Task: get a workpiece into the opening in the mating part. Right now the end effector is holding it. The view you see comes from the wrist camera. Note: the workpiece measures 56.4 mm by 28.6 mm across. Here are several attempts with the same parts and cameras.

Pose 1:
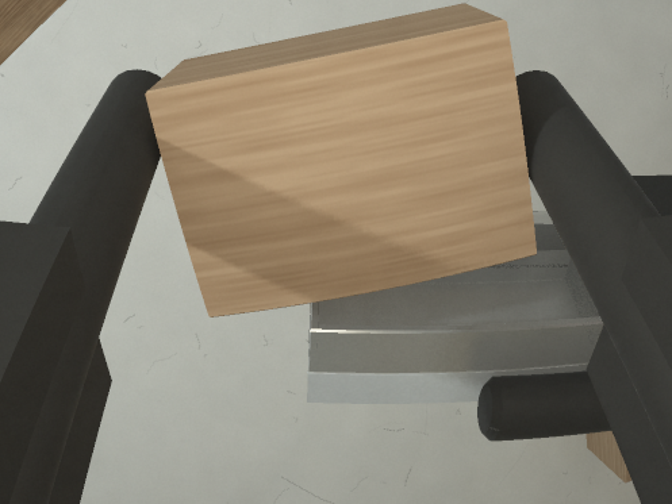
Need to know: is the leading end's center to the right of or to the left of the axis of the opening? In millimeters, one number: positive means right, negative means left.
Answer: -20

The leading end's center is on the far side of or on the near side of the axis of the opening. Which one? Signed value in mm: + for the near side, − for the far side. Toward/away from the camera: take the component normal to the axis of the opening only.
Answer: 16

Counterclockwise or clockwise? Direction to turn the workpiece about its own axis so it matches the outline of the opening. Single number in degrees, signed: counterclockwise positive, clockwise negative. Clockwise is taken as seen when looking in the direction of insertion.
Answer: -2

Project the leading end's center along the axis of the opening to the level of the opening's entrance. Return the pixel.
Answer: (363, 300)

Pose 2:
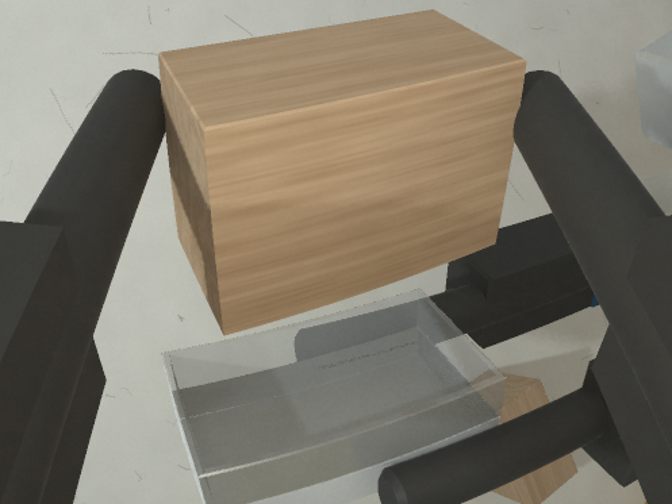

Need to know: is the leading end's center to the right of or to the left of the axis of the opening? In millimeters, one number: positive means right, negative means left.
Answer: 3

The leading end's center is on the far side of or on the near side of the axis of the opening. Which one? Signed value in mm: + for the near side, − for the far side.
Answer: -3

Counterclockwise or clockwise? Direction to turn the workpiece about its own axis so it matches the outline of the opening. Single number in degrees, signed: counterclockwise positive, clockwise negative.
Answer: -4

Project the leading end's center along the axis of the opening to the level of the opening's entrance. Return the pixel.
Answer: (340, 363)

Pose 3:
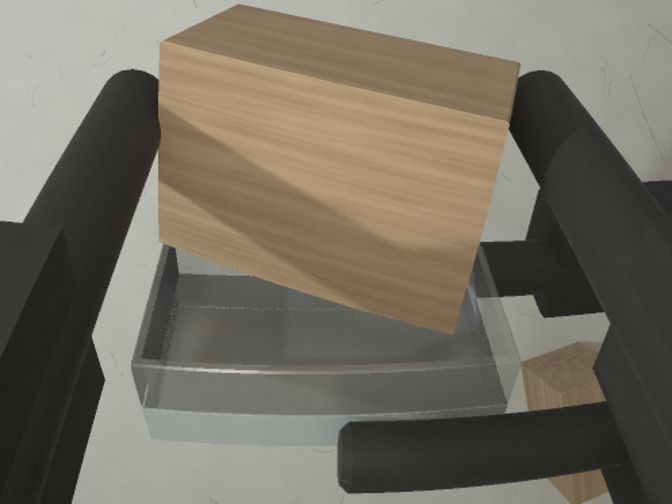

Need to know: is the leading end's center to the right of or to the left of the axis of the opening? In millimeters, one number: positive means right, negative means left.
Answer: 0

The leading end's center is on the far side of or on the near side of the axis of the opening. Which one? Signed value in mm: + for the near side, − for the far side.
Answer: -8

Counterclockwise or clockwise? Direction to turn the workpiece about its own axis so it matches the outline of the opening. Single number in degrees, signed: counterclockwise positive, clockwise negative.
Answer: 21

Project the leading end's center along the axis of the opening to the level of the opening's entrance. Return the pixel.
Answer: (323, 268)

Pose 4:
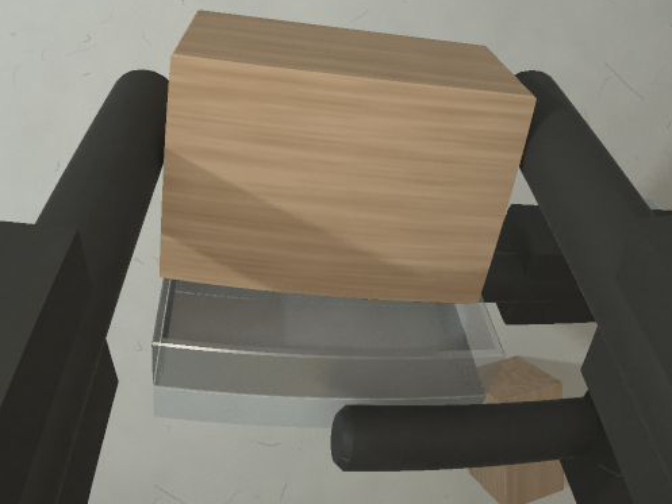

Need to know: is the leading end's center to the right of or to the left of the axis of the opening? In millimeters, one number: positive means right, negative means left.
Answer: -3

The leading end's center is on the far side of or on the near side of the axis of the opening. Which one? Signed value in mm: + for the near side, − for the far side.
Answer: 3

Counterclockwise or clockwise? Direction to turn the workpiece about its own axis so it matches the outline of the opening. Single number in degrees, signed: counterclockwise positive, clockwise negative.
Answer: 3

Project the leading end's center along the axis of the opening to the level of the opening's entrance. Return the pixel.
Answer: (310, 294)

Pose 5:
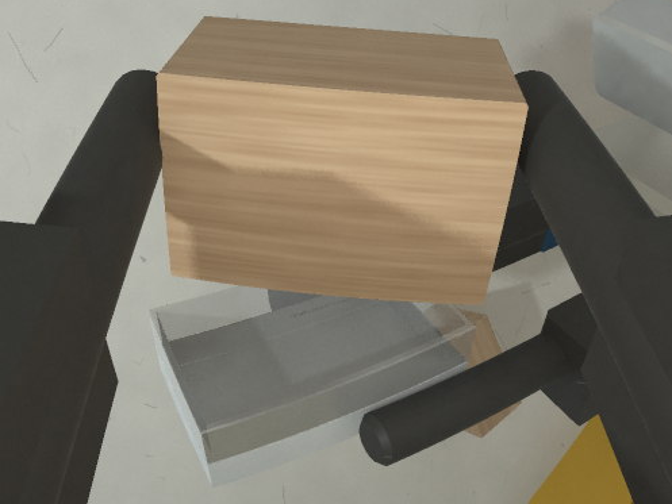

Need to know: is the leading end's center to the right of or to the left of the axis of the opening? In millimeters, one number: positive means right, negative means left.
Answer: 4

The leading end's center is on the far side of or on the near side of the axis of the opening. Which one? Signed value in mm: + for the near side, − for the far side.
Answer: 7

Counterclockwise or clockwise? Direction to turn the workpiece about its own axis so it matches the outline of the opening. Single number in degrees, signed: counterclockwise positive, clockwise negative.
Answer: 32

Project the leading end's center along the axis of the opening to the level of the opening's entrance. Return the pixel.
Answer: (328, 347)

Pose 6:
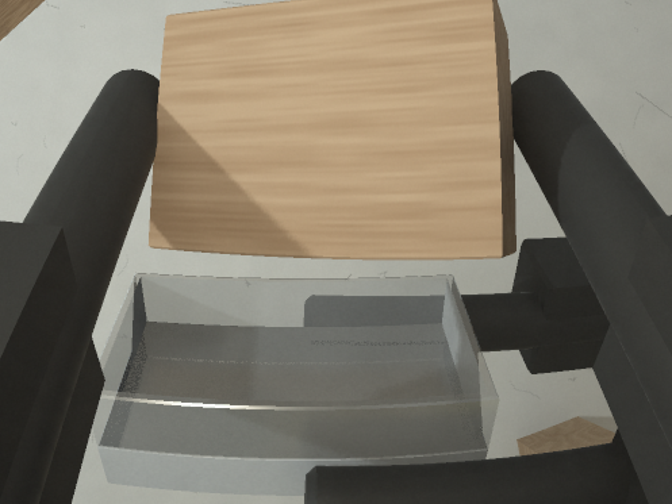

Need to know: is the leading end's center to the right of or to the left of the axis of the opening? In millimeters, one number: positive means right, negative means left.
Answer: 8

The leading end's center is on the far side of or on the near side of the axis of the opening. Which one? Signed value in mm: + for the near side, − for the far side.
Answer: 1

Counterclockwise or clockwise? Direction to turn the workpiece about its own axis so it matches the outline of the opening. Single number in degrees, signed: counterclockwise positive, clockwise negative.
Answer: 22

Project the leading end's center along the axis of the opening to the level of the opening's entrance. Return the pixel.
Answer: (336, 339)

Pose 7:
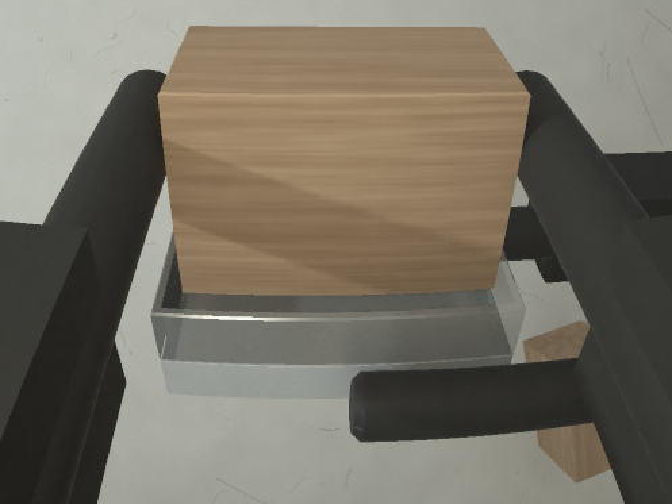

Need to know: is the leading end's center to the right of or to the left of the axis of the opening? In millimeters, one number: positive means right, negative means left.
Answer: 0

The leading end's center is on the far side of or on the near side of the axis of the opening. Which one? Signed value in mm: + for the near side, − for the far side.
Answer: 0

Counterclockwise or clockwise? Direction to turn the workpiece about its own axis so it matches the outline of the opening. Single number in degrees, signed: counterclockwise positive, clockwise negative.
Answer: 0

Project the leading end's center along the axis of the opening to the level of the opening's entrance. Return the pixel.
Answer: (336, 248)

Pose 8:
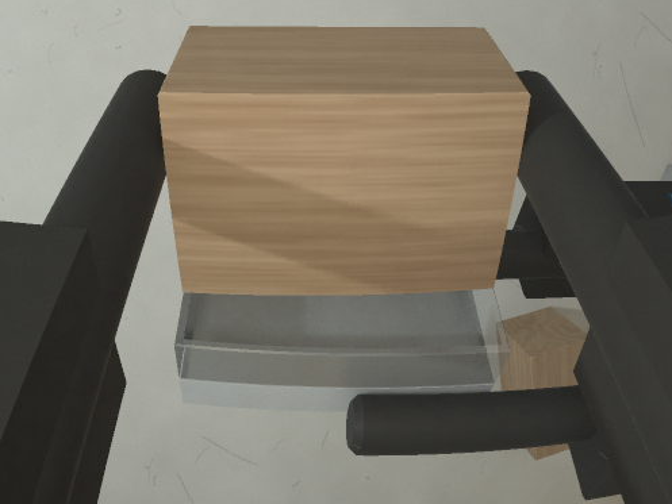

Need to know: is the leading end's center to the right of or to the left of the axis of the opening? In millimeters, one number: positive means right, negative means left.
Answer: -2

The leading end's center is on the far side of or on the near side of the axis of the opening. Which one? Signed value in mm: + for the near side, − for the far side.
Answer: 4

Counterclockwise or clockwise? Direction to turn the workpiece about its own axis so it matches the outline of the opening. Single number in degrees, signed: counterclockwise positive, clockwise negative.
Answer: 0

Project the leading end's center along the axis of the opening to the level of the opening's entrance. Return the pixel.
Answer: (330, 291)
